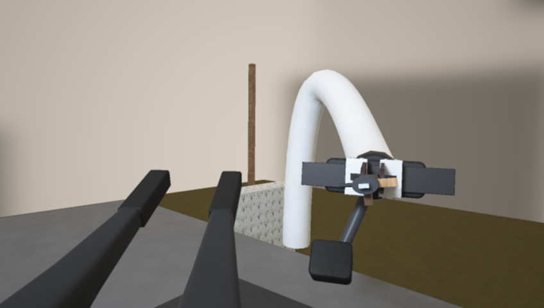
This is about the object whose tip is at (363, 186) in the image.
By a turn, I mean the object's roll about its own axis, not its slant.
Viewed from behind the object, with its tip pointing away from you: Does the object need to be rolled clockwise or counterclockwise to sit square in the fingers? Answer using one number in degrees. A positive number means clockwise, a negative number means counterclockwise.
-7.5

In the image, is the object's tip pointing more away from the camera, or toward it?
Toward

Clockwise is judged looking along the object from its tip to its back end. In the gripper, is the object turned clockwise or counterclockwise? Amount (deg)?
7.5° counterclockwise
